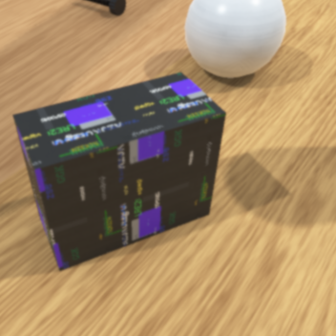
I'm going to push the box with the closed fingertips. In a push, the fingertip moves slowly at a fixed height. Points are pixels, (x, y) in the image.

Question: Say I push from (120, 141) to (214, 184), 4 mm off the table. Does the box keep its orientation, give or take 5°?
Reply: No

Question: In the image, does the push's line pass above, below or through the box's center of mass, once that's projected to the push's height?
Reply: Above it

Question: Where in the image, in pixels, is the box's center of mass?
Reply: (121, 170)
